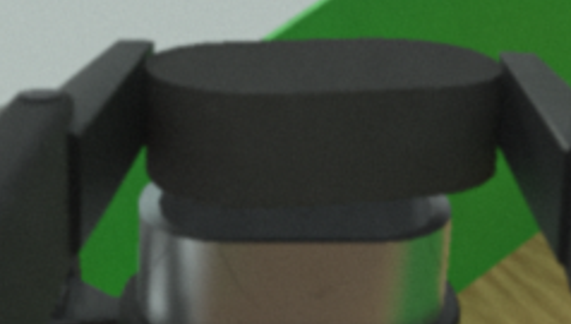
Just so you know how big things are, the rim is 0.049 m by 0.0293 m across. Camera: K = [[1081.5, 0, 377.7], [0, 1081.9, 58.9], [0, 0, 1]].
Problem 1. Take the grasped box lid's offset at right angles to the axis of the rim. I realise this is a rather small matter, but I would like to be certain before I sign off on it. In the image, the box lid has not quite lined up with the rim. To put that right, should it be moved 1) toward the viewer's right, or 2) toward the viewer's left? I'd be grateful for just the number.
2
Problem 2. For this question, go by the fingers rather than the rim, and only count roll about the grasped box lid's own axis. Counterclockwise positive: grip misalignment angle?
+16°
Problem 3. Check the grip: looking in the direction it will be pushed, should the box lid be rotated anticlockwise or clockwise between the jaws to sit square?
It should be rotated clockwise between the jaws.
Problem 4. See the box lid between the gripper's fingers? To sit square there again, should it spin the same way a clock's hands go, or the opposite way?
It should spin the same way as a clock's hands, by 16°.
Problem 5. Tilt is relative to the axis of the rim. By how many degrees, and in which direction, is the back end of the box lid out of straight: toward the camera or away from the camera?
4°, away from the camera
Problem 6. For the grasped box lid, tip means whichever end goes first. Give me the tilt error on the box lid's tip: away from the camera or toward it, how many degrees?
Toward the camera, 4°
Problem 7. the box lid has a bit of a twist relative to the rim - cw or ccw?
ccw
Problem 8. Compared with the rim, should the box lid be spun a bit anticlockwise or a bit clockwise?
clockwise
